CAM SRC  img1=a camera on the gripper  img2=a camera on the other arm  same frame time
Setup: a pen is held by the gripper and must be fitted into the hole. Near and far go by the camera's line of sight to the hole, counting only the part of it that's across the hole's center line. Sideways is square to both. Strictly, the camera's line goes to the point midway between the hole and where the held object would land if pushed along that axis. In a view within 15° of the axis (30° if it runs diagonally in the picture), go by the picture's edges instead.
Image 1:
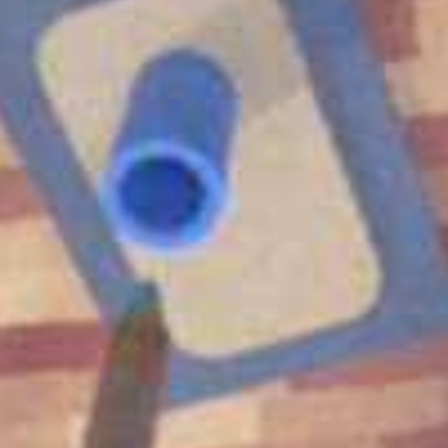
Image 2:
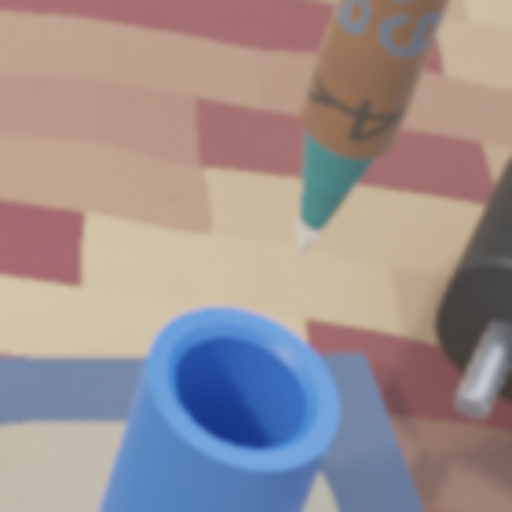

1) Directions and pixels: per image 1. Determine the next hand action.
It's lined up and straight, so slide it straight in.
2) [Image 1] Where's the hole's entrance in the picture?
[162, 196]
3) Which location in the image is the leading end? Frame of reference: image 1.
[153, 269]
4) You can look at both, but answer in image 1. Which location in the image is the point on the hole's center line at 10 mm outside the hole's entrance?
[156, 224]
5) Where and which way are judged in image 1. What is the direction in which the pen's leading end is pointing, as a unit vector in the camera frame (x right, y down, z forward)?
[0.01, -0.54, 0.84]
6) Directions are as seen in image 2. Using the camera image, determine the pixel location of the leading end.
[301, 250]
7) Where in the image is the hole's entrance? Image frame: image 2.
[242, 386]
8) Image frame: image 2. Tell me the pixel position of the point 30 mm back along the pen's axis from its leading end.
[372, 56]
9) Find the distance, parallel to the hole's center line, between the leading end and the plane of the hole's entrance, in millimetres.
24.5 mm
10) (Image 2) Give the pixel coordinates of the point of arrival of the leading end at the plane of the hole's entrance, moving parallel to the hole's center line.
[251, 389]
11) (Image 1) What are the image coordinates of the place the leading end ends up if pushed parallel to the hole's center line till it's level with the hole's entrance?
[168, 197]
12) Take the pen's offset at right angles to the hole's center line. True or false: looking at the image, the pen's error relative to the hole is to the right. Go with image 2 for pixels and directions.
True
